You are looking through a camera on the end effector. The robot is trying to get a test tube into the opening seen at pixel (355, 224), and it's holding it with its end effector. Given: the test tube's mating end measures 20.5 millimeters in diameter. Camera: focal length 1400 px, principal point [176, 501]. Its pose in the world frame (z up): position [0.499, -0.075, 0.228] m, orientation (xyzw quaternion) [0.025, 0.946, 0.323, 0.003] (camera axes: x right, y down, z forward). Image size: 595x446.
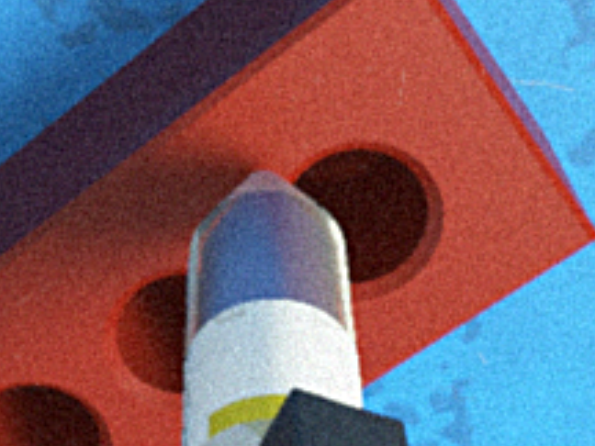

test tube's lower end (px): [264, 186]
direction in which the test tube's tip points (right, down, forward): [0.03, -0.68, 0.73]
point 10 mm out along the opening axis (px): [363, 257]
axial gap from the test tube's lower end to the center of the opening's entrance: 2.6 mm
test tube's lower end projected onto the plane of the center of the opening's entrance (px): [263, 178]
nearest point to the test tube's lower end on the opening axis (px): [357, 233]
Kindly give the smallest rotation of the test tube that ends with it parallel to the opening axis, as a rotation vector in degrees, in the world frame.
[5, -2, 0]
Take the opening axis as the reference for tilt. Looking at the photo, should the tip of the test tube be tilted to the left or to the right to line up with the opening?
To the left.
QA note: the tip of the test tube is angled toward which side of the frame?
Right
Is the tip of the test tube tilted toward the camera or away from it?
toward
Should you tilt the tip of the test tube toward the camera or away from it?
away
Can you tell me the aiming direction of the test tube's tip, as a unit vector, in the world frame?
[-0.04, -0.09, -0.99]
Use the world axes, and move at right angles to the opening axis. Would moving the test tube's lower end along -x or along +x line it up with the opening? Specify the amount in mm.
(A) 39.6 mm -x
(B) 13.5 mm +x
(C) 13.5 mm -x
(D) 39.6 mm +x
C
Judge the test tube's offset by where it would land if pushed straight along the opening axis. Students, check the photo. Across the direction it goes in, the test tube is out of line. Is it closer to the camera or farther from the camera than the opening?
Closer
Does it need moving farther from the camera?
Yes.
